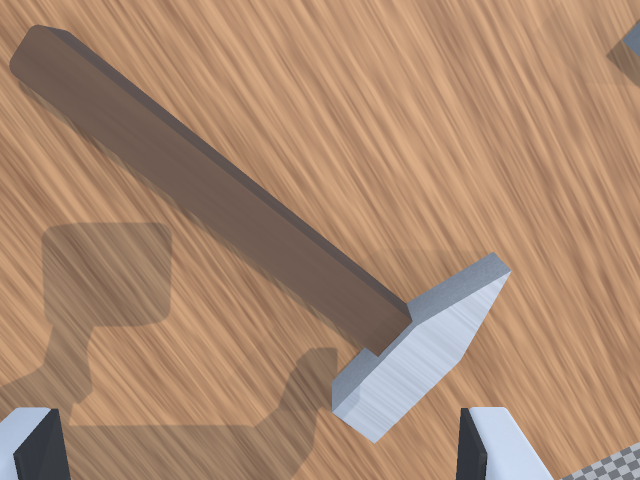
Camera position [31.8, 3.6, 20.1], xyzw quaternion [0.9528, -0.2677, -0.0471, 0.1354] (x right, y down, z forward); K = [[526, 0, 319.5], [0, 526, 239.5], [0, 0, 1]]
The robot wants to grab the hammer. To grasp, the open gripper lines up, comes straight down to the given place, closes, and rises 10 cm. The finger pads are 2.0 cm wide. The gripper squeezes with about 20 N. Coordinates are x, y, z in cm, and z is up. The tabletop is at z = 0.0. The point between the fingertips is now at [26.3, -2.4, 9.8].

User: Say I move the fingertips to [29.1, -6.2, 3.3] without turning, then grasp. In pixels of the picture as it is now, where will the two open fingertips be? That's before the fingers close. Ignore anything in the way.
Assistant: [280, 370] and [534, 370]

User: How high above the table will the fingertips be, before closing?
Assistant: 3.3 cm

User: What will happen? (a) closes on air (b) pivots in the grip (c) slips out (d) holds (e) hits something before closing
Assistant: a
